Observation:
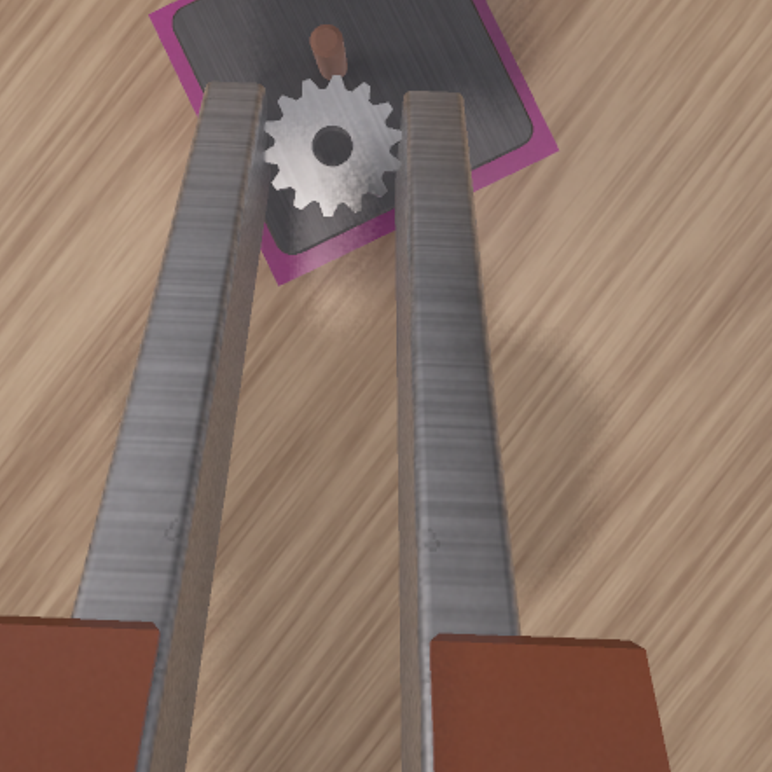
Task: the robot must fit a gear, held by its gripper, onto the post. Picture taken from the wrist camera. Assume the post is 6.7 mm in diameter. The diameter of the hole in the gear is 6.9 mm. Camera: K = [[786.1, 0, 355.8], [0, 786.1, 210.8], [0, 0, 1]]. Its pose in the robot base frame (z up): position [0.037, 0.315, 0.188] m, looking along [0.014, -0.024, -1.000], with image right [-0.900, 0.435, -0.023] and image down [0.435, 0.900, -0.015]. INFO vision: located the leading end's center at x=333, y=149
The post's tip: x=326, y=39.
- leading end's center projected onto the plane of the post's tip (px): x=337, y=157
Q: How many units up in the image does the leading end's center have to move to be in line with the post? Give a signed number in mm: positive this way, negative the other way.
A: +24
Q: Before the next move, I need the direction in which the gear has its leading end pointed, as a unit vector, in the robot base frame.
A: [0.02, -0.03, -1.00]
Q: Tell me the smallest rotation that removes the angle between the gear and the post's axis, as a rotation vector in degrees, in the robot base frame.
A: [2, 1, 0]
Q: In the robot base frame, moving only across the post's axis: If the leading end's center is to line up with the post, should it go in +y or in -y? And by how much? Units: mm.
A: 22 mm -y
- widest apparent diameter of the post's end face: 23 px
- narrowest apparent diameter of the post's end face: 22 px
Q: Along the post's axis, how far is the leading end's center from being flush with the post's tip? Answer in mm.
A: Unclear from nearly end-on: roughly 2 to 19 mm. A look from the side would help.
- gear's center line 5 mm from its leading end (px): x=332, y=147
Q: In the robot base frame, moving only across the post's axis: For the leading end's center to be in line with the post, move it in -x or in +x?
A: -x
